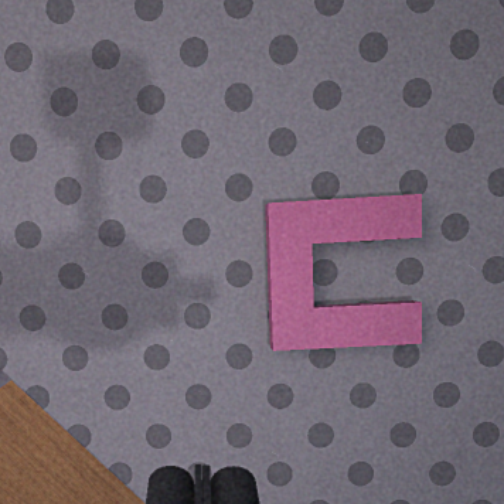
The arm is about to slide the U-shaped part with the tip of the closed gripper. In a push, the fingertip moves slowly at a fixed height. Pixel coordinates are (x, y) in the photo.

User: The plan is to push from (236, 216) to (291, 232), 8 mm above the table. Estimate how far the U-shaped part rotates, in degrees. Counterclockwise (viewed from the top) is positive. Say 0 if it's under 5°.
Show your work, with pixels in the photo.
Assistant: In the photo, it goes mostly right.
The center of mass is at (333, 274).
The push's line passes above the center of mass.
Pushing right, above the center of mass, turns it clockwise.
Answer: -13
